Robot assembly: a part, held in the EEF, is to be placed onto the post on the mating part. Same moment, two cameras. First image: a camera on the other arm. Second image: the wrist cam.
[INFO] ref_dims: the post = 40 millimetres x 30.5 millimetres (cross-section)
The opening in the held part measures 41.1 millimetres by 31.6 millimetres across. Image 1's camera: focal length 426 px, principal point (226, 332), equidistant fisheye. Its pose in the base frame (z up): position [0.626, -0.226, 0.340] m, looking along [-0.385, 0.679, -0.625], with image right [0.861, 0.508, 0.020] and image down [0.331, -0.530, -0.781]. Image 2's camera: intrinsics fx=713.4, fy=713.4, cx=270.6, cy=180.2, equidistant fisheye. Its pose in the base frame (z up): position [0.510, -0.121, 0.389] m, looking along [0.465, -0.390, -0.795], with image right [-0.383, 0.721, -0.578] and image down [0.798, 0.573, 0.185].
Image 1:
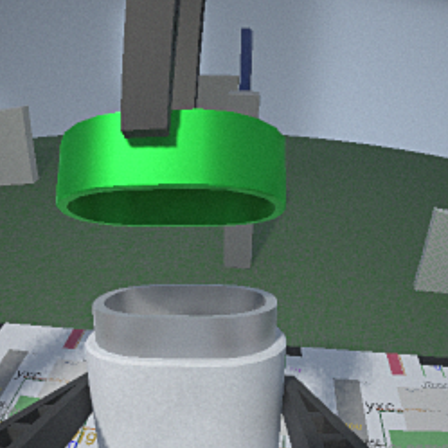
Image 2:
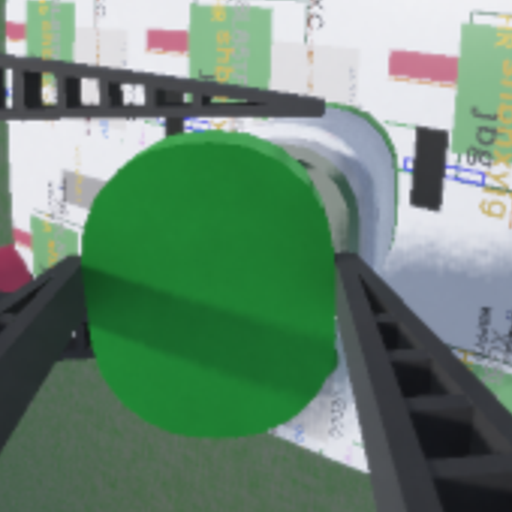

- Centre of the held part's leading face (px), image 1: (171, 210)
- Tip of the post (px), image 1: (185, 298)
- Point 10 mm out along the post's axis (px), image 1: (184, 252)
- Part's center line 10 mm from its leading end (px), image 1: (172, 163)
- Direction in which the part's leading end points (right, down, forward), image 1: [-0.01, 1.00, 0.06]
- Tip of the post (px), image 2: (276, 251)
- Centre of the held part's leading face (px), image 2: (216, 271)
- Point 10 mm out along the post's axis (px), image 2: (262, 268)
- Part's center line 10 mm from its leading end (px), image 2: (210, 293)
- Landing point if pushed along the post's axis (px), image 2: (250, 238)
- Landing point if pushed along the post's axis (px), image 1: (172, 303)
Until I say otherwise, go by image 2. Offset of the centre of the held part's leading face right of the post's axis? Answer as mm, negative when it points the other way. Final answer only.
-5.0
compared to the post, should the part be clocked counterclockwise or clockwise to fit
clockwise
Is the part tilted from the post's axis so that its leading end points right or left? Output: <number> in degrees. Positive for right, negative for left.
-14.6
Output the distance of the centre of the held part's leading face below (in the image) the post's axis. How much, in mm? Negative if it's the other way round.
-2.0
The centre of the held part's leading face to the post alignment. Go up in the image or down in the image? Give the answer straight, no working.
Down
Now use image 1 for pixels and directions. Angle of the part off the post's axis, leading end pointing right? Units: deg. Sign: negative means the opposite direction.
-1.7
